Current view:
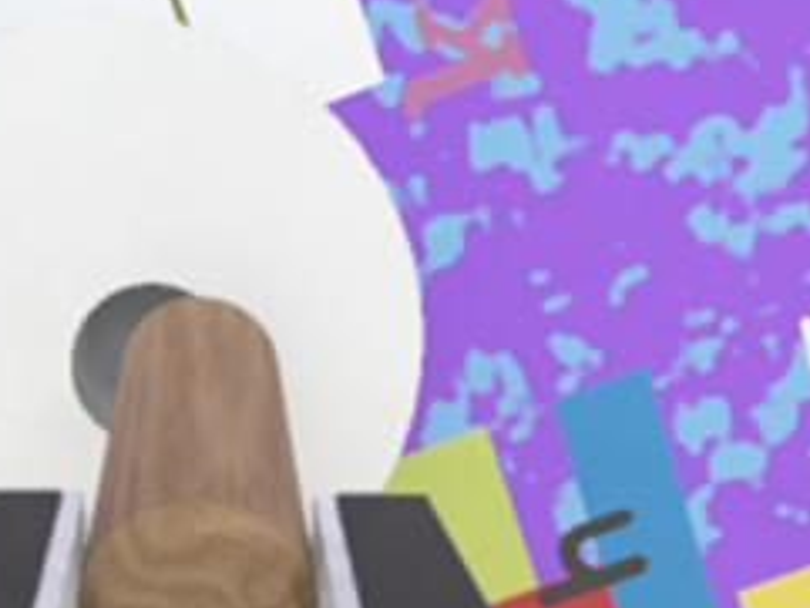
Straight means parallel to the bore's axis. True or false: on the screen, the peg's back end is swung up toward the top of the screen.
False
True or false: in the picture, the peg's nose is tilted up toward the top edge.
True
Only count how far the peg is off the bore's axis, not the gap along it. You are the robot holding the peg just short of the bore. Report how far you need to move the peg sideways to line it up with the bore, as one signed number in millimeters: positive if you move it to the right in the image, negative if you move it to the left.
-6.6 mm
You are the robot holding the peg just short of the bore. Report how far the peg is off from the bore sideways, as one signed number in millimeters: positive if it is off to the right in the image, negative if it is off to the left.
+6.6 mm
